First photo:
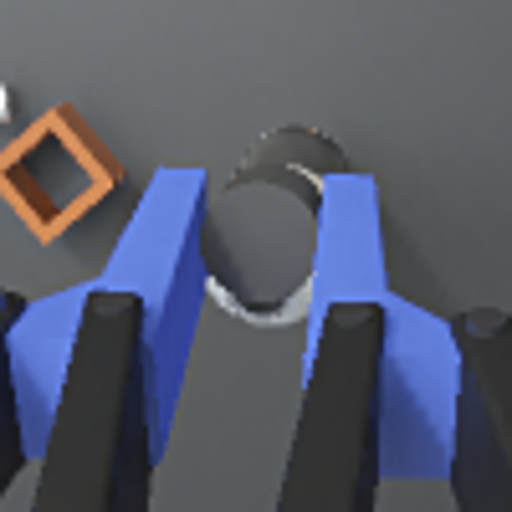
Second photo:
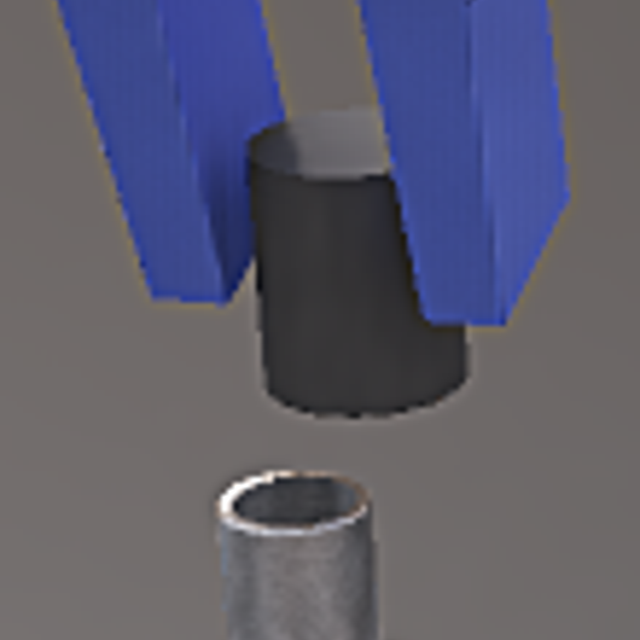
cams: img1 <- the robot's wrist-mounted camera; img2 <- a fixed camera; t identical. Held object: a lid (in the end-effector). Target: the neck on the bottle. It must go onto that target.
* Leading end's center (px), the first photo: (272, 216)
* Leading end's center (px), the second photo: (366, 381)
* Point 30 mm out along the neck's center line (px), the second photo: (266, 152)
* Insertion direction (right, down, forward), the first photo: [-0.04, -0.13, 0.99]
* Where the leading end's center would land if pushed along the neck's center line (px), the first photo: (275, 209)
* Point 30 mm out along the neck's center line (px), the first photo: (242, 338)
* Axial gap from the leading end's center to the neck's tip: 5.8 mm
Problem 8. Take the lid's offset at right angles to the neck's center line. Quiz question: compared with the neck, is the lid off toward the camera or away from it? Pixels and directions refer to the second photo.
Away from it
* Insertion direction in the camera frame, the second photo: [0.04, 0.86, 0.50]
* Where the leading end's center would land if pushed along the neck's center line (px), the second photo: (371, 445)
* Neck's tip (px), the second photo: (293, 500)
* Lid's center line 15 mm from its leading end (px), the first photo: (263, 235)
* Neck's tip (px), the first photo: (260, 283)
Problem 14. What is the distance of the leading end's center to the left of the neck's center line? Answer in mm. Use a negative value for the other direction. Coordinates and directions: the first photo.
-2.6
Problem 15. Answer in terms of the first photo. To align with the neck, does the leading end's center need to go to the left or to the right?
Left
